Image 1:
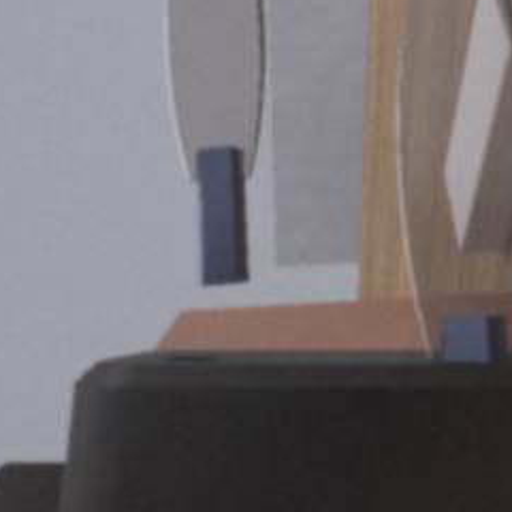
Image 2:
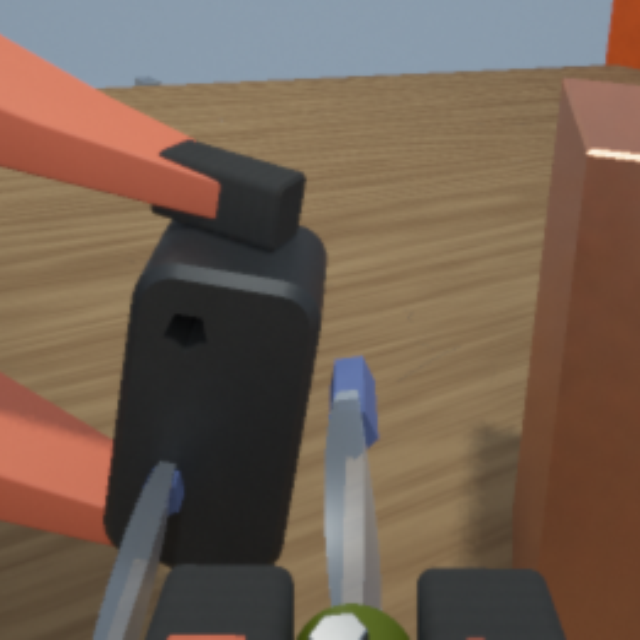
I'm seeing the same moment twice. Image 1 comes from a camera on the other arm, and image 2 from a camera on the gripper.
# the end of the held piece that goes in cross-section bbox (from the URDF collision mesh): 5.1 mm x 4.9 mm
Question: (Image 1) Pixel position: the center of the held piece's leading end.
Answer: (223, 284)
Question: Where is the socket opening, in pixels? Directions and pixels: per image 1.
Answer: (196, 359)
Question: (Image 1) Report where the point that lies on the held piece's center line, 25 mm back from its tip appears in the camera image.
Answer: (215, 47)
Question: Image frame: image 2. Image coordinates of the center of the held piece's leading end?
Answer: (351, 374)
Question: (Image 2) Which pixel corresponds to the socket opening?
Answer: (186, 333)
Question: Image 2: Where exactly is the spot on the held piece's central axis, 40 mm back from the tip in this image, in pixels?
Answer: (353, 619)
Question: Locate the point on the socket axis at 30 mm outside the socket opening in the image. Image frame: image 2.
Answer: (124, 495)
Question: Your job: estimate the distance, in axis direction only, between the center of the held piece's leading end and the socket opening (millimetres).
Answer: 6 mm
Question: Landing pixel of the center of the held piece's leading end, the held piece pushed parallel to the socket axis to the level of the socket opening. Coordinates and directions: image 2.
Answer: (352, 349)
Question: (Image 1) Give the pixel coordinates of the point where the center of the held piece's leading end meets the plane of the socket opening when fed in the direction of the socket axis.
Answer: (219, 347)
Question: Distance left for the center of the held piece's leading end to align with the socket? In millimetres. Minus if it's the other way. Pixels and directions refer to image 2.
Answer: 20
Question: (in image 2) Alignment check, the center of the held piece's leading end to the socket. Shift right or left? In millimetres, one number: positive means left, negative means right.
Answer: 20
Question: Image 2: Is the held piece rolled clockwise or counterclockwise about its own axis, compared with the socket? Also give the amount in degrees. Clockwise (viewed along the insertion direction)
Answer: Counterclockwise, 17°
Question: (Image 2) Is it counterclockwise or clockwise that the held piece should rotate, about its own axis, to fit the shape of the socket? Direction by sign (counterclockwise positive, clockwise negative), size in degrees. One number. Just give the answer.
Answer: -17
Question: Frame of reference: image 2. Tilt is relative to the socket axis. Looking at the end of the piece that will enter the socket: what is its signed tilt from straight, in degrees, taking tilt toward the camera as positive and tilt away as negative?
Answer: -5°
